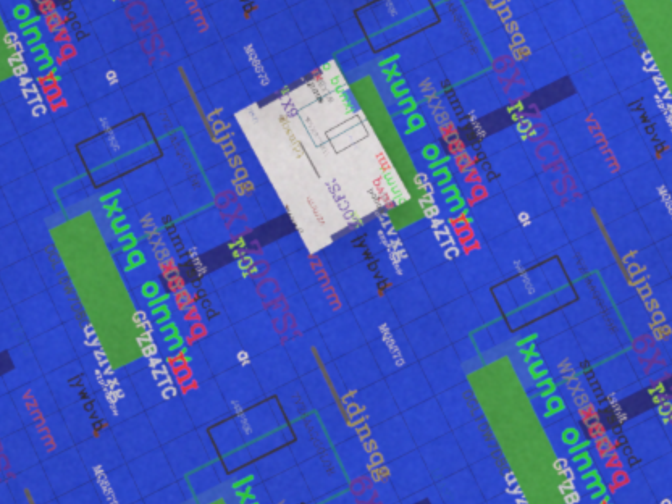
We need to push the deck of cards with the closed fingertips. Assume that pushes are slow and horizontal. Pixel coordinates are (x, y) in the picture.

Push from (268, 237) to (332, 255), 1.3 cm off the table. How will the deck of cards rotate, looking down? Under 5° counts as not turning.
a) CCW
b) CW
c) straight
a
